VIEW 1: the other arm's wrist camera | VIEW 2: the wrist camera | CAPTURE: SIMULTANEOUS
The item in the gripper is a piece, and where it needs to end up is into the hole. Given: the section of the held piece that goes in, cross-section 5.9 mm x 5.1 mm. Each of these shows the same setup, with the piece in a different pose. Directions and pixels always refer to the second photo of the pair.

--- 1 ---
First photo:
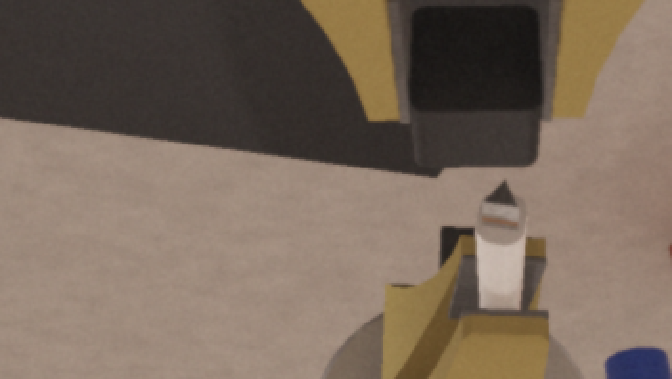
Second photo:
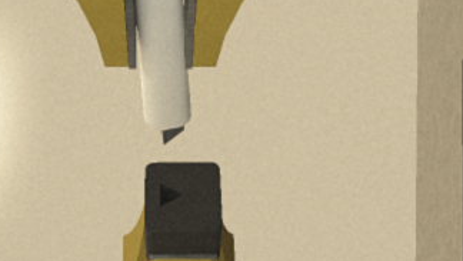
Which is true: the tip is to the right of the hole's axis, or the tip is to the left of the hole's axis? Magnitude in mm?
0.4 mm right
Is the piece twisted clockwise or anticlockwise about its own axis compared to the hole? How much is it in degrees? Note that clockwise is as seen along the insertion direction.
11° anticlockwise
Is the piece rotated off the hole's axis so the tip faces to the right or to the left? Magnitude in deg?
2° right
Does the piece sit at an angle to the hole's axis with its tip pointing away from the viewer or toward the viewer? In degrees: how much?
0°

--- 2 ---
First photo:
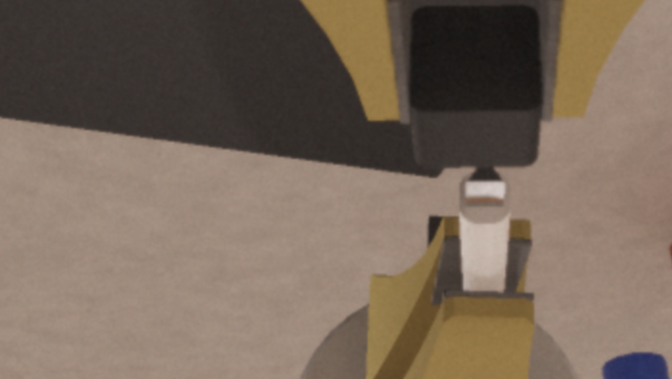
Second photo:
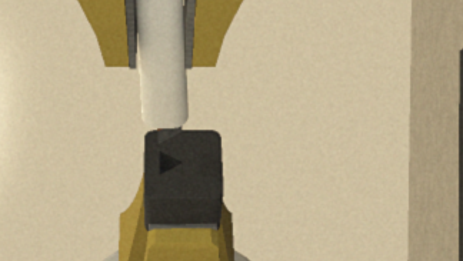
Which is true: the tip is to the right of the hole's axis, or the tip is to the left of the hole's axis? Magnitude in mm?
0.3 mm left
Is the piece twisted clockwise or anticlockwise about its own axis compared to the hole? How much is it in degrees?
0°
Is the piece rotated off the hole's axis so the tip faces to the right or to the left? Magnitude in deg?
2° right
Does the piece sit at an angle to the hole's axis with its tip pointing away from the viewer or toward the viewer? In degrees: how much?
0°

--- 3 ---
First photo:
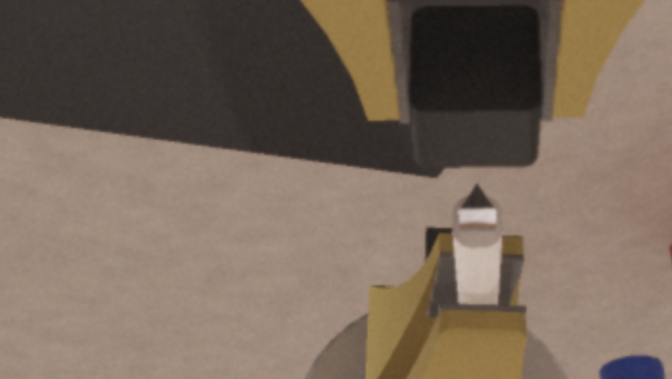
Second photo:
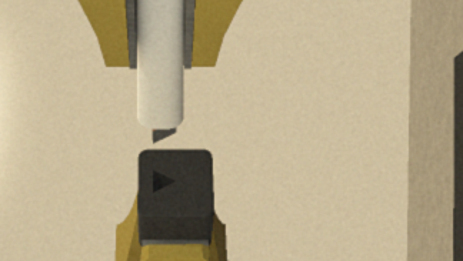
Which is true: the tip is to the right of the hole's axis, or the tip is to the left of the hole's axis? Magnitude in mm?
0.0 mm
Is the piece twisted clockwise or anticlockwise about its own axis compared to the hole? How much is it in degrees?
0°
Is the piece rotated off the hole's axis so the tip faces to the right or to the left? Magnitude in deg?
0°
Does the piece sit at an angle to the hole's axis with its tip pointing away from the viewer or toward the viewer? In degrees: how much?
0°
